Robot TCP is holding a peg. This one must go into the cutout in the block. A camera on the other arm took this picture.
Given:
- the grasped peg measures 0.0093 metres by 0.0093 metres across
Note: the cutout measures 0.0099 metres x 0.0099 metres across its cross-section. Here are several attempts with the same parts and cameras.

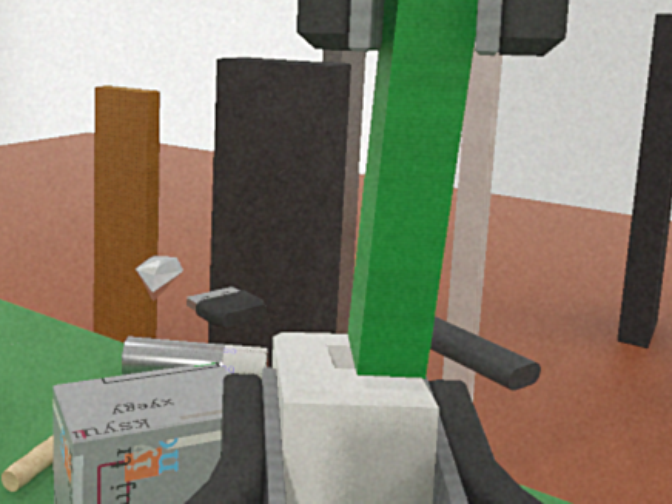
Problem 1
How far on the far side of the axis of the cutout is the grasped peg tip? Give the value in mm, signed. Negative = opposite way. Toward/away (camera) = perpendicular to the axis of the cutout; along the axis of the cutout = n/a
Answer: -19
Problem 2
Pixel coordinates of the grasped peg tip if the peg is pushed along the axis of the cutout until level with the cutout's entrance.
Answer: (381, 413)
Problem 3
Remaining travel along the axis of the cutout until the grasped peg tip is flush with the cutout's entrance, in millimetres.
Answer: 8 mm

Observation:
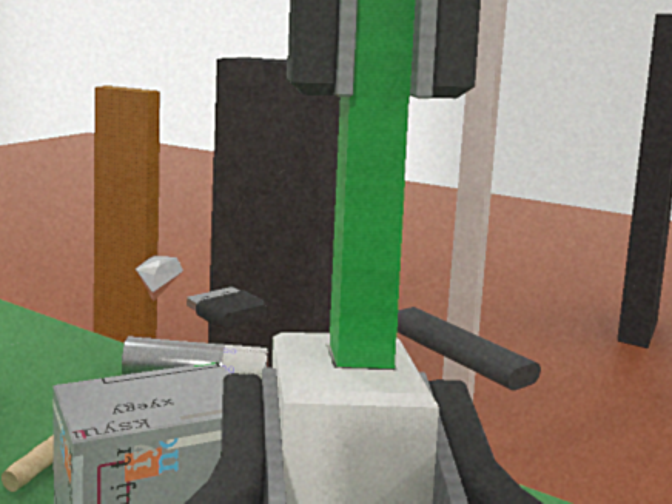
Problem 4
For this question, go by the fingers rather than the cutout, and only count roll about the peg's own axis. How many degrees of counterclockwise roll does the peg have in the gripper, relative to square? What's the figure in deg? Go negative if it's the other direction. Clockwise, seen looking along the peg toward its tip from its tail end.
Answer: 0
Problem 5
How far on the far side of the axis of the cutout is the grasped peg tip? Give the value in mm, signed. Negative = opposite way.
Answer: 0
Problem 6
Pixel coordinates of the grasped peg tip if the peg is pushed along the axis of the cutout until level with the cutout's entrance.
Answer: (360, 356)
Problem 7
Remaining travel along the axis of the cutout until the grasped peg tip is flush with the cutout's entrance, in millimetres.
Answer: 0 mm

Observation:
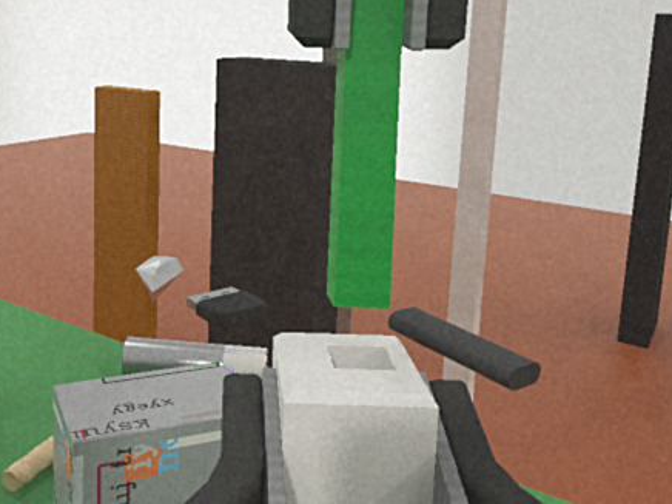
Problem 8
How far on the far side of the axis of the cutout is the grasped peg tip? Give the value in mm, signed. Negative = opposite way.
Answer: 5
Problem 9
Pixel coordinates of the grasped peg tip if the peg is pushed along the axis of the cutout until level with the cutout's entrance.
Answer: (355, 345)
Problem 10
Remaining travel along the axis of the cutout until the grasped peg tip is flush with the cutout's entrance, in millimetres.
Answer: 8 mm

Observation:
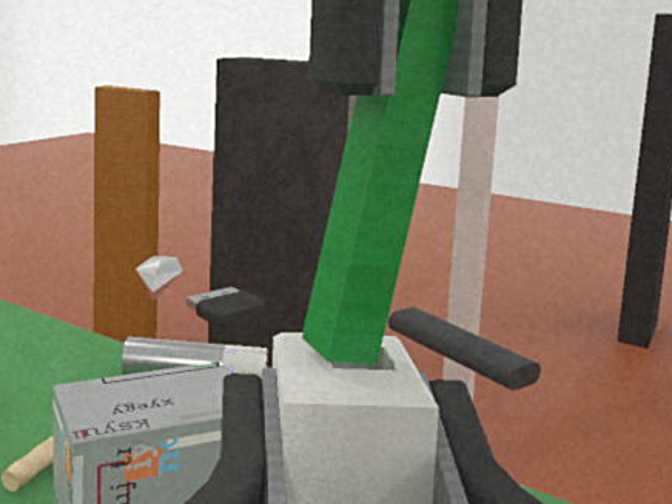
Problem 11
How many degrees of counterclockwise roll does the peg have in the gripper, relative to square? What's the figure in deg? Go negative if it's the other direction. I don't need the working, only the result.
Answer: 7
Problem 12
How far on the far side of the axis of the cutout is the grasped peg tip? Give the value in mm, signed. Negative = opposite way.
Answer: -2
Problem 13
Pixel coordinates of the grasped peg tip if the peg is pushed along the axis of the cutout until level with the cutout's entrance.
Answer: (338, 357)
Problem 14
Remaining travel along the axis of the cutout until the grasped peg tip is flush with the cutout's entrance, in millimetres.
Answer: 1 mm

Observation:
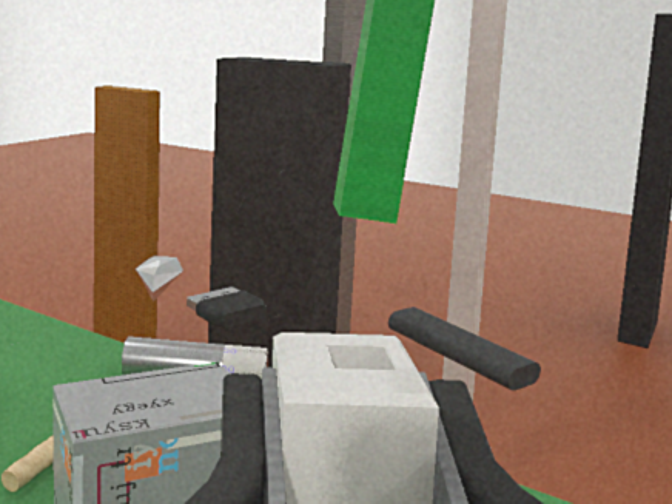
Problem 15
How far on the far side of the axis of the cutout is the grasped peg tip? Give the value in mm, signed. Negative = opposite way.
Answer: 3
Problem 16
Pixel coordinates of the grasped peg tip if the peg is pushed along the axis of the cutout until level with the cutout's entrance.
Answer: (356, 349)
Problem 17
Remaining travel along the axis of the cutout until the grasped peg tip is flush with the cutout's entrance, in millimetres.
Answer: 24 mm

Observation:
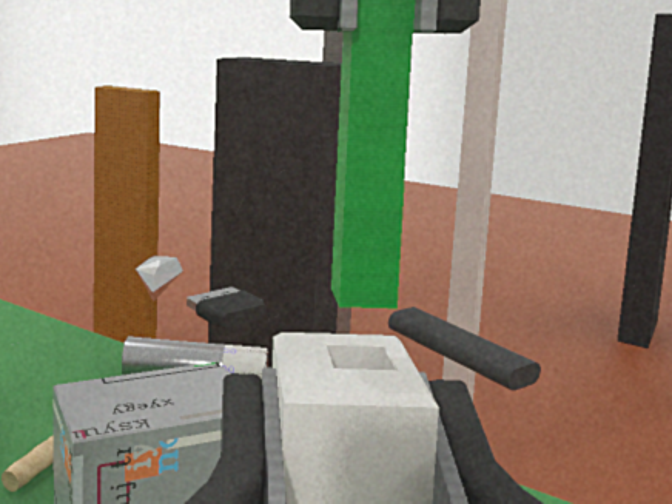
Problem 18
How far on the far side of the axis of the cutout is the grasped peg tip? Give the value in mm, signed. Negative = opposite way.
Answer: 0
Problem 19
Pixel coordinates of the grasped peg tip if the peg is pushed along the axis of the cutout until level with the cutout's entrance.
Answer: (360, 356)
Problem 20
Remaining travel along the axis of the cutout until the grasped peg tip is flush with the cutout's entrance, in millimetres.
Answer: 10 mm
